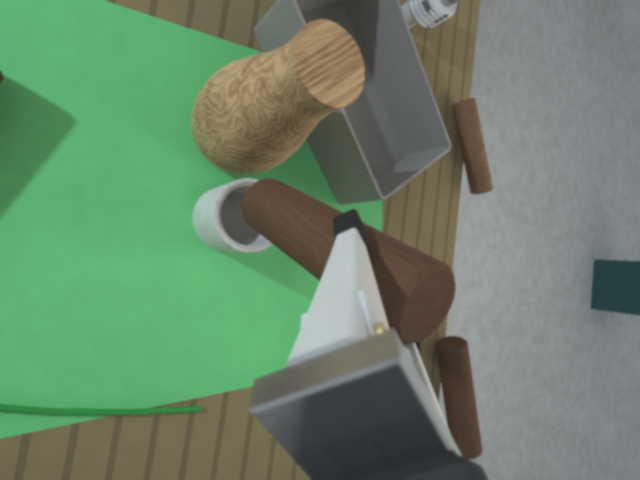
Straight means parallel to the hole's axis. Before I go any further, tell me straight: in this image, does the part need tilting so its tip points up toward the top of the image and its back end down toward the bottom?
No
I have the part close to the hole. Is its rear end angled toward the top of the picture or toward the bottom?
Bottom
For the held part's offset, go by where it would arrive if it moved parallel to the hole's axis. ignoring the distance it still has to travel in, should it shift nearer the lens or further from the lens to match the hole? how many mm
nearer the lens, 4.6 mm
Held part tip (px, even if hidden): (265, 203)
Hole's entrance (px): (251, 215)
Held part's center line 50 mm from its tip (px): (312, 233)
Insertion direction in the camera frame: [-0.55, 0.00, 0.84]
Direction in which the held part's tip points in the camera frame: [-0.56, -0.35, 0.75]
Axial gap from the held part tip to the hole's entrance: 12.4 mm
